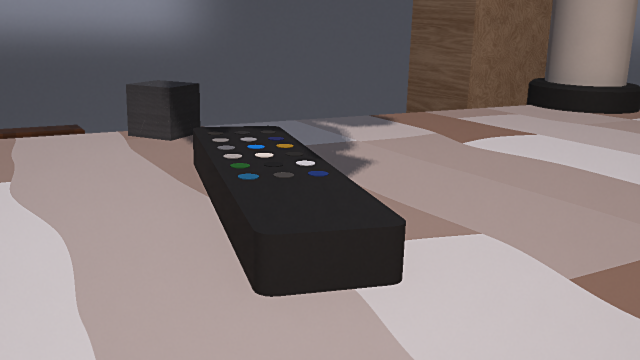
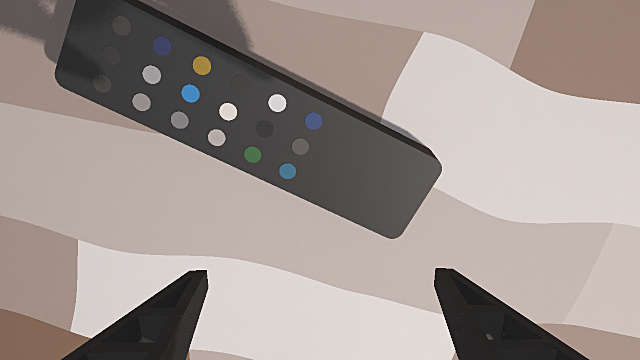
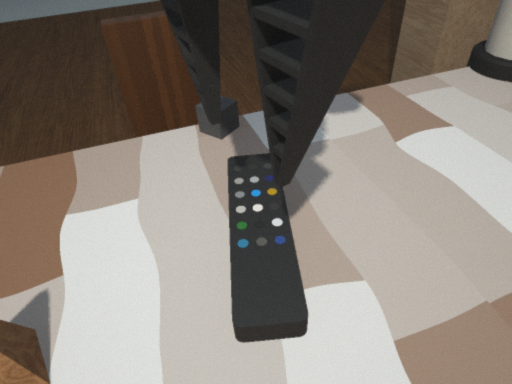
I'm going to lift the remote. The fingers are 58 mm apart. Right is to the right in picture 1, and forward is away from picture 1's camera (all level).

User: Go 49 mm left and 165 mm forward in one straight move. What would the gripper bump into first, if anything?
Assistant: Nothing
